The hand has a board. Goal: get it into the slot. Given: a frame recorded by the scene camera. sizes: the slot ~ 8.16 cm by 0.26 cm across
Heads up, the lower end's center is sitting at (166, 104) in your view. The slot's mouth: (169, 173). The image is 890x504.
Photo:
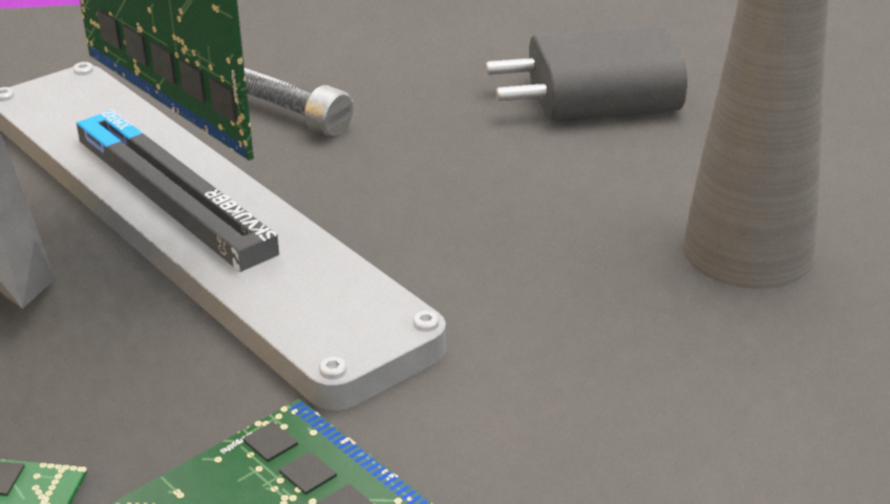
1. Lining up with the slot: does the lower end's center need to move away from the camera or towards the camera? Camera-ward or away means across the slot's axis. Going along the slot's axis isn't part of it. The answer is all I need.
Away
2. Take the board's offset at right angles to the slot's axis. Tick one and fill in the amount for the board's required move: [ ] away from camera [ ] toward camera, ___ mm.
Away from camera, 7.6 mm
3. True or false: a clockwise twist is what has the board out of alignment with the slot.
False
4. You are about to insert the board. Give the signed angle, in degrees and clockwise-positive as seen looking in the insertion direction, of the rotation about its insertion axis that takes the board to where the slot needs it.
+2°
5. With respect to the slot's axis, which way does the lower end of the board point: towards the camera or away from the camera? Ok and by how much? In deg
0°
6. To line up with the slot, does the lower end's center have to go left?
Yes
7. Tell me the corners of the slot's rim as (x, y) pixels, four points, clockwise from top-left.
(99, 123), (107, 120), (249, 230), (241, 234)
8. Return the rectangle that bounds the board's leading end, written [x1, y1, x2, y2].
[92, 56, 249, 158]
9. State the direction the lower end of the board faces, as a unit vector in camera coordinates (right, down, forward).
[0.01, 0.83, 0.56]
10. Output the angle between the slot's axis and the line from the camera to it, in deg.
60°
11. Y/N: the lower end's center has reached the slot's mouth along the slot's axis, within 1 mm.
No
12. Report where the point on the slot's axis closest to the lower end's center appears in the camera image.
(157, 92)
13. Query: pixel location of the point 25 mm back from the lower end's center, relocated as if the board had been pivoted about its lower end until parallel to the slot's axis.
(153, 18)
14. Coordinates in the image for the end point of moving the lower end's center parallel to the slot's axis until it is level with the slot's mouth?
(177, 186)
